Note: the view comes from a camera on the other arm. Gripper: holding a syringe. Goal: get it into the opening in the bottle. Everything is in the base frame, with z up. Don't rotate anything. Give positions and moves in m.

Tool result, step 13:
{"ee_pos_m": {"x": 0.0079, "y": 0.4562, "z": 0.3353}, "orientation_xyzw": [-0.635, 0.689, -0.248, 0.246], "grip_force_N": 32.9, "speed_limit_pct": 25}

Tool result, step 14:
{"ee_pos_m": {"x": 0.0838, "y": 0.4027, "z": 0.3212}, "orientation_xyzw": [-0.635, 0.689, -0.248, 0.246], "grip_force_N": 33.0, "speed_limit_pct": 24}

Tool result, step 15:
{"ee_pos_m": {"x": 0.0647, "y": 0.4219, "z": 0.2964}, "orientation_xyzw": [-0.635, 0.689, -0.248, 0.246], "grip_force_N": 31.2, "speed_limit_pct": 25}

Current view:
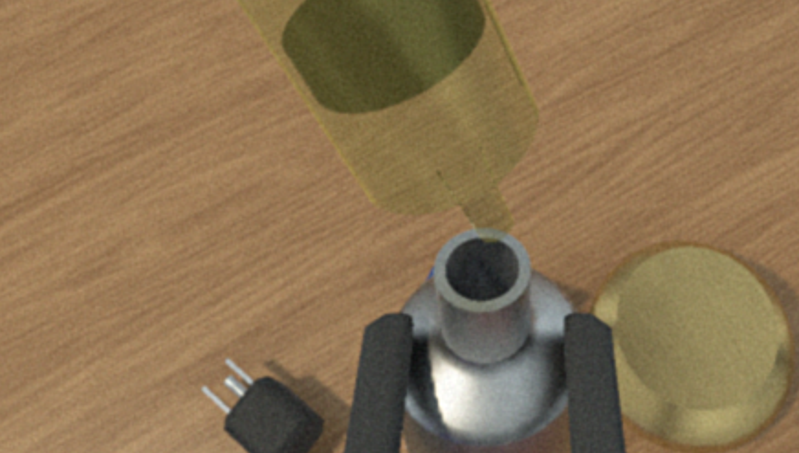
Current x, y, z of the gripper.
{"x": 0.0647, "y": 0.4219, "z": 0.2964}
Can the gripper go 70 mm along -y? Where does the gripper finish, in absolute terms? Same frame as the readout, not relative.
{"x": 0.0647, "y": 0.3519, "z": 0.2964}
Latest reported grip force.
31.2 N
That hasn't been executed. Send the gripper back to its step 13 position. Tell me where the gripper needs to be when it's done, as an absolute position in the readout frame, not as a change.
{"x": 0.0079, "y": 0.4562, "z": 0.3353}
